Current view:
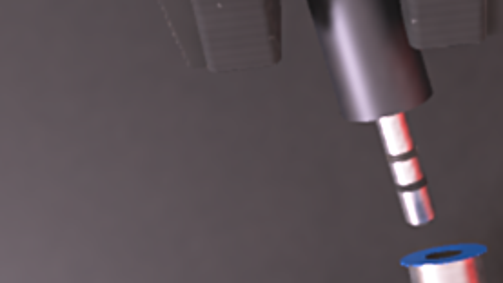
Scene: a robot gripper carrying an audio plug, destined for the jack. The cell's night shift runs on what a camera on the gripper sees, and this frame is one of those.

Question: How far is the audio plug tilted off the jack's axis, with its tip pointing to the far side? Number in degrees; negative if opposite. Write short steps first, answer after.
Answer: If it were straight, the audio plug would be seen about 82° from end-on
It's seen about 66° from end-on
Its rear end leans 82 - 66 = 16° to the near side, so its tip points to the far side
=> 16
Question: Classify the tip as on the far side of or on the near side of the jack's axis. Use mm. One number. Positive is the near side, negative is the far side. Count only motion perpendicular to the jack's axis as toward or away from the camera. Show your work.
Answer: Tip at (422, 220), jack at (443, 255)
Gap along the axis ≈ 2.6 mm
Pushed straight in, it lands at (427, 244)
Its miss has a component of 12.5 px to the far side
Scale that way ≈ 1.79 px/mm
Offset = 12.5 / 1.79 = 7.0 mm
=> -7.0
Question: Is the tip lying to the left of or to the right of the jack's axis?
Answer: Left
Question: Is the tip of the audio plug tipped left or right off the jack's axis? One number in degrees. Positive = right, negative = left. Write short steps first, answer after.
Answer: Tip at (422, 220)
20 mm back along its center line: (371, 52)
If it were straight, that would be at (385, 45)
The difference has a component of 14.2 px left
At about 8.78 px/mm, that's 14.2 / 8.78 = 1.6 mm
Its rear end leans asin(1.6 / 20) = 5° that way, so its tip points right
=> 5
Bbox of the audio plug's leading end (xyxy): [411, 215, 433, 226]
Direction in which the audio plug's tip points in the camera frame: [0.29, 0.95, 0.06]
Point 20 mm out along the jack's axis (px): (402, 62)
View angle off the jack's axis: 79 deg
